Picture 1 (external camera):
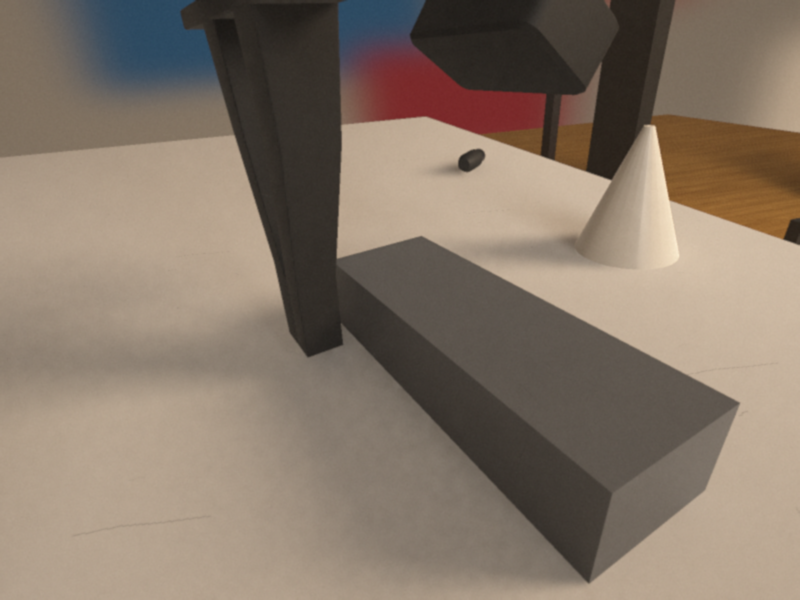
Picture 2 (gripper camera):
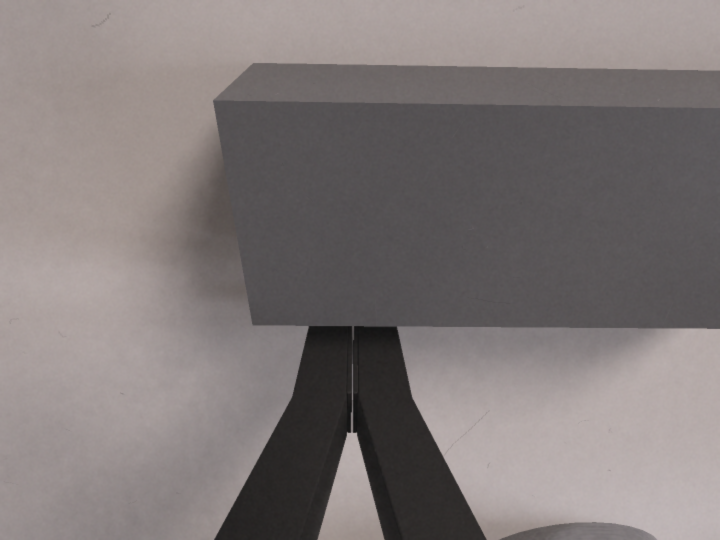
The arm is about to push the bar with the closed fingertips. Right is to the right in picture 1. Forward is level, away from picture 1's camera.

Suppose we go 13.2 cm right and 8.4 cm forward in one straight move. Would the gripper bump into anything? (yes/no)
yes
